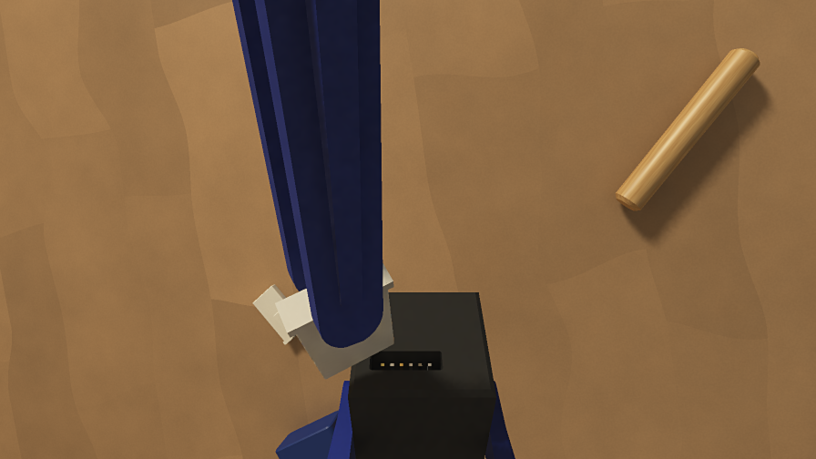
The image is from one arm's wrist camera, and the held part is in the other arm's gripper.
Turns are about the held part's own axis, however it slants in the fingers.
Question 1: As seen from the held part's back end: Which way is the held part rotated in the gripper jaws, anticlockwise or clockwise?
Clockwise
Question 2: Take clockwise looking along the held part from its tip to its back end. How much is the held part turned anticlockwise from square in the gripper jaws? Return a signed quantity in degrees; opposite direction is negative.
3
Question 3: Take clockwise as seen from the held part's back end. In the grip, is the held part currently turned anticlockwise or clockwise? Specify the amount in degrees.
Clockwise, 3 deg
